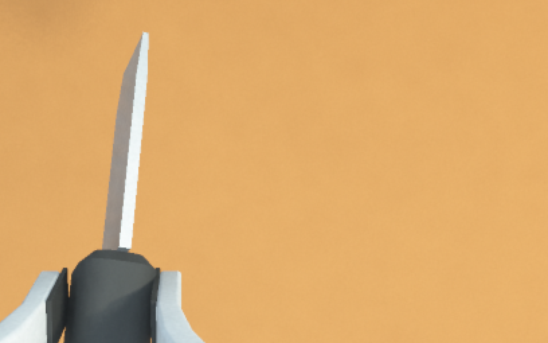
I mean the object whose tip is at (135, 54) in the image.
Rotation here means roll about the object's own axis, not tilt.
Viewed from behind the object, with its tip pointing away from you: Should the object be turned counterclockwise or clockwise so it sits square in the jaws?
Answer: counterclockwise
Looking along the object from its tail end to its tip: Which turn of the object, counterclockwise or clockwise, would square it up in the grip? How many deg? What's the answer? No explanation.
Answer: 16° counterclockwise
